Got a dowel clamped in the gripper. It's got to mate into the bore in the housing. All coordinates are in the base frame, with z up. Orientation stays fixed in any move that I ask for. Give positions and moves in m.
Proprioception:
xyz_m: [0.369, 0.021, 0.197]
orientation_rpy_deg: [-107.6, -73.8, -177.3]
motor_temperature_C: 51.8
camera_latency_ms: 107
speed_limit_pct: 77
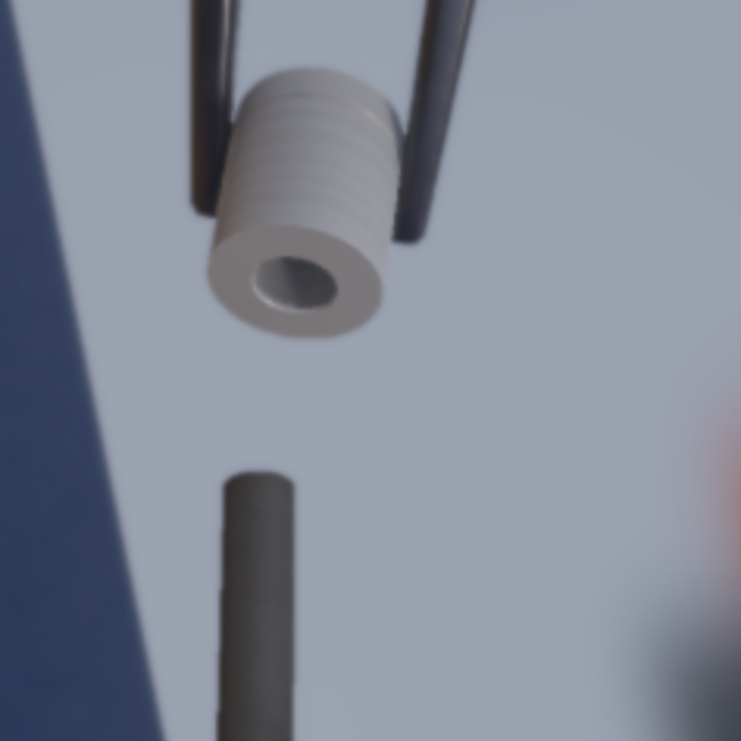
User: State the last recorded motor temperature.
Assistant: 51.8 C
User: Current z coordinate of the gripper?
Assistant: 0.197 m
